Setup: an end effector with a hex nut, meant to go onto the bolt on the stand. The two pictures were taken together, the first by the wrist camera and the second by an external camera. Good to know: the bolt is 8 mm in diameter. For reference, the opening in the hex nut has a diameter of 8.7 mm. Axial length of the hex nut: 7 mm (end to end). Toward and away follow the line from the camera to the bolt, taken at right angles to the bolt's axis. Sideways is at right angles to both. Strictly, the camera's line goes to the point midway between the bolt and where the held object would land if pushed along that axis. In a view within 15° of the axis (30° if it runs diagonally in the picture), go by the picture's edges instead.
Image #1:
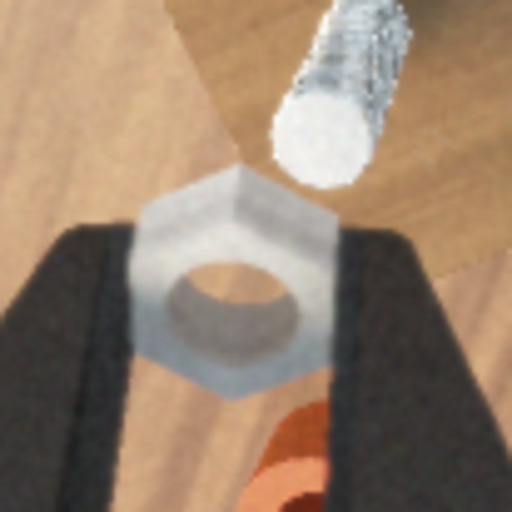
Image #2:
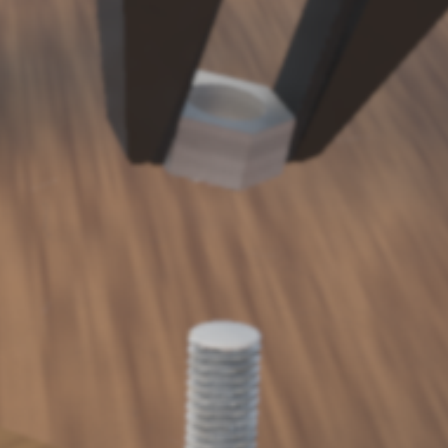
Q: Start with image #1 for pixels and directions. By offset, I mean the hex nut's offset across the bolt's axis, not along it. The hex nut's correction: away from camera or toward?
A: Toward the camera.
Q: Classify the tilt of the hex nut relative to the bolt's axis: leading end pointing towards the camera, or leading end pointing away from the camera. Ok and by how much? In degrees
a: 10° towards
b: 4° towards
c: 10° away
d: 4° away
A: a
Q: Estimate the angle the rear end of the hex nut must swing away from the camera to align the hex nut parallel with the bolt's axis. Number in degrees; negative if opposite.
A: -10
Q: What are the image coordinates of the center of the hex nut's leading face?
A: (241, 253)
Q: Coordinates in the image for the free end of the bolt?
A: (321, 141)
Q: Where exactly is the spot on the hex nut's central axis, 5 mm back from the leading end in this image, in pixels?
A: (234, 298)
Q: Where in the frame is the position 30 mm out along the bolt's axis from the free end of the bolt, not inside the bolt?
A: (254, 307)
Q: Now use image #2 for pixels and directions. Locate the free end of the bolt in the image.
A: (225, 333)
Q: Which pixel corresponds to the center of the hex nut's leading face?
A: (212, 159)
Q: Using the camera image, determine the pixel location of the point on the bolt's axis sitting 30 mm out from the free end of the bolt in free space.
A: (235, 62)
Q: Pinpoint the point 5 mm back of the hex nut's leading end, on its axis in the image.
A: (222, 117)
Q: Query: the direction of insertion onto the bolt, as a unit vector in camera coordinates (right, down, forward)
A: [-0.05, 0.95, 0.29]
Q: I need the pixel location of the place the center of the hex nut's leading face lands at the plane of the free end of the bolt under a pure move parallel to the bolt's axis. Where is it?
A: (206, 338)
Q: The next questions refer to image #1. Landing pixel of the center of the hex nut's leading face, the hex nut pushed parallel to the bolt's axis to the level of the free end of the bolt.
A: (287, 150)
